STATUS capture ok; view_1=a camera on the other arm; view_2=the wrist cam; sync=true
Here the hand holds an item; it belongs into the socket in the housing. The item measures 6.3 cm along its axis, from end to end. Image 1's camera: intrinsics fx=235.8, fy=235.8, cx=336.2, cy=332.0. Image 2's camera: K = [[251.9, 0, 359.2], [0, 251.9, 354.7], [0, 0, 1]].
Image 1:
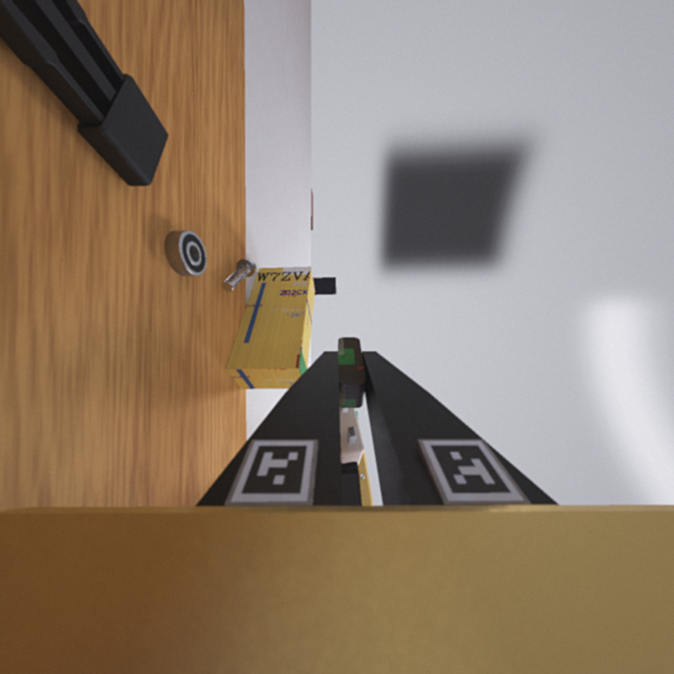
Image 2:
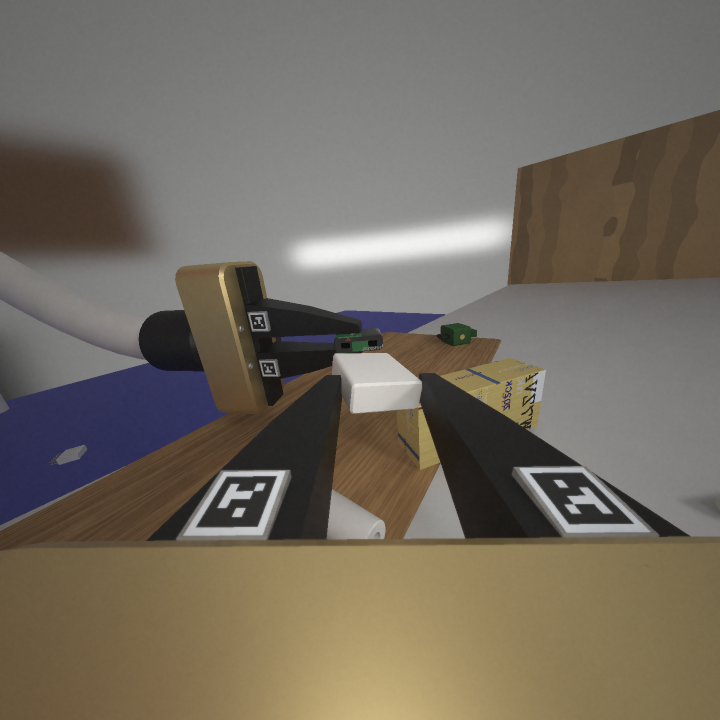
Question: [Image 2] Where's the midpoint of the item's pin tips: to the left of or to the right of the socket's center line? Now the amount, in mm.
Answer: Left, 5.0 mm

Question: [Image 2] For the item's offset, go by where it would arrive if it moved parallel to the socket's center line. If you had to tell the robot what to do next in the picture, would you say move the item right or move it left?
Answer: I'd say move it right.

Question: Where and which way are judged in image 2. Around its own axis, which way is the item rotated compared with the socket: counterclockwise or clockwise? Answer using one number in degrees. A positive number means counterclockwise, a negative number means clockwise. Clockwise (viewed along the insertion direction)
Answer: -10.3

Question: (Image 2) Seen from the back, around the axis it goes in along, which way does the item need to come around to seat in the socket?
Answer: Counterclockwise

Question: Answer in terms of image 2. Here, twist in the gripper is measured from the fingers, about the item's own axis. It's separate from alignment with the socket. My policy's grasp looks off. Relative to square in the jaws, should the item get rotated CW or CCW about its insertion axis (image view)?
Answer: CCW

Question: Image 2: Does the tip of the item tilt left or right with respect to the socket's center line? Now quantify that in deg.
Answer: Left, 14.7°

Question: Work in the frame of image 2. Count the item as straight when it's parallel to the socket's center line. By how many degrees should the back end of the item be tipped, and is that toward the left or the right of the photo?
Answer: 14.7°, toward the left.
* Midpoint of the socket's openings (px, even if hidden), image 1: (348, 381)
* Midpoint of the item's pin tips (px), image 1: (348, 414)
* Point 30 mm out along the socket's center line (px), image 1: (347, 412)
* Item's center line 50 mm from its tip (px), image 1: (345, 437)
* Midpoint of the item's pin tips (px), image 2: (353, 355)
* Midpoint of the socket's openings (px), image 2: (359, 344)
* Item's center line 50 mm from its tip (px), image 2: (378, 386)
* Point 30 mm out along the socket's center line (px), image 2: (360, 358)
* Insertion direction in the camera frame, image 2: [-0.04, -0.36, 0.93]
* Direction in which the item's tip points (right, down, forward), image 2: [-0.30, -0.33, 0.90]
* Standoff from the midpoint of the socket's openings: 24.8 mm
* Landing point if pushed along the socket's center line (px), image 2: (352, 344)
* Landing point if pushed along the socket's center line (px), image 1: (349, 387)

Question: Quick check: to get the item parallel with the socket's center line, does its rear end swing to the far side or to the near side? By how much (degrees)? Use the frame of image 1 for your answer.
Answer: Near side, 14.7°

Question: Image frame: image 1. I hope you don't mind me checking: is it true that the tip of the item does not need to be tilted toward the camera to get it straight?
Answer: Yes
